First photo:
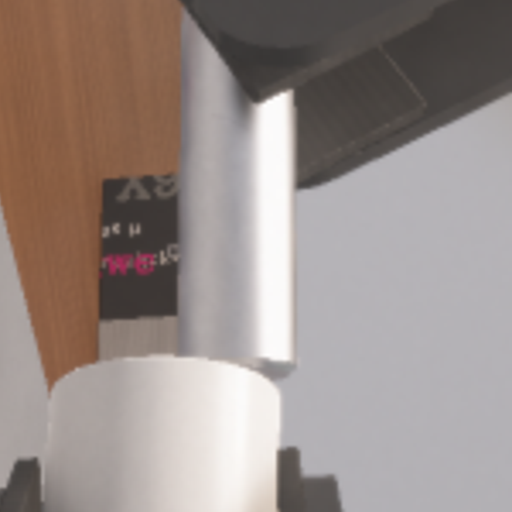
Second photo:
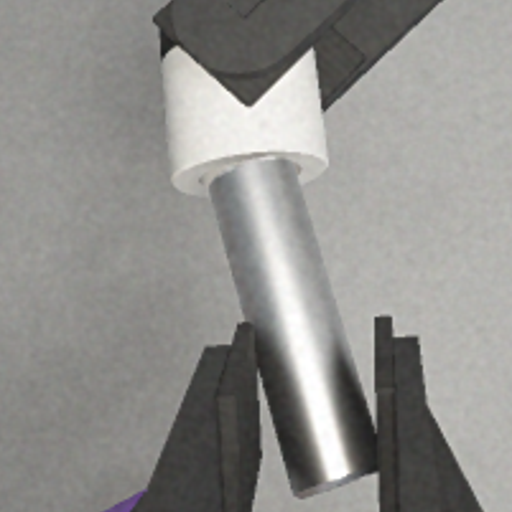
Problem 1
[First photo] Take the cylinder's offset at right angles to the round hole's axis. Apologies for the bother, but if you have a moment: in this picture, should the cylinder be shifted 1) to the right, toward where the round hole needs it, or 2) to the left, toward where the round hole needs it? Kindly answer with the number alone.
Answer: 2
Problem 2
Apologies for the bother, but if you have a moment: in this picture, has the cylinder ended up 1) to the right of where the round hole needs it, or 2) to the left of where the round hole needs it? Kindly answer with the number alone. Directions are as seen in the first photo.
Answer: 1
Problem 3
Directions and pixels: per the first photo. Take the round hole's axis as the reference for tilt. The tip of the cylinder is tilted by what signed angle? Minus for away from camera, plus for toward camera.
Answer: -10°
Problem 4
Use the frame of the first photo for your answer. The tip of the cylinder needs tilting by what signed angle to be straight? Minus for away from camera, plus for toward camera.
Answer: +10°
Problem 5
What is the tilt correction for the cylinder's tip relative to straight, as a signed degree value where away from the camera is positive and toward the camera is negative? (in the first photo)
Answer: -10°
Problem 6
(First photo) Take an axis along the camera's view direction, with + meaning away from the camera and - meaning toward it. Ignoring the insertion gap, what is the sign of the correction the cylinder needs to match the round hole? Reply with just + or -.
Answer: +
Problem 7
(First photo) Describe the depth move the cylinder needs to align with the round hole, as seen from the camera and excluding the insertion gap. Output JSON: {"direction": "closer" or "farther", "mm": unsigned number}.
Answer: {"direction": "farther", "mm": 1.2}
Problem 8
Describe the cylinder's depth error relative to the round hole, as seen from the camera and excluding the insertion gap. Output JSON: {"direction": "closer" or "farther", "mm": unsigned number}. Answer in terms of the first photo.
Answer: {"direction": "closer", "mm": 1.2}
